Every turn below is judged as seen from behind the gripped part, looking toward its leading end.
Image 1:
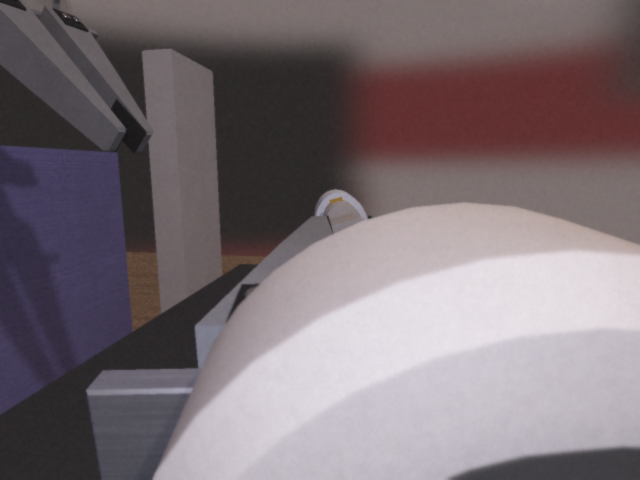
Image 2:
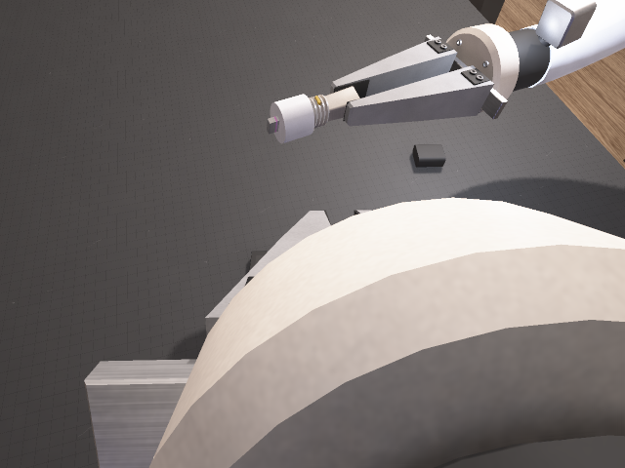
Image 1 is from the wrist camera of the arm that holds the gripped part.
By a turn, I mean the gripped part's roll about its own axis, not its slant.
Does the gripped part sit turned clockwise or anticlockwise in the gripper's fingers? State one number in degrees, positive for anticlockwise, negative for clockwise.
15
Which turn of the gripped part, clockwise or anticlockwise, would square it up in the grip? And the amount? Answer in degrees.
clockwise, 15°
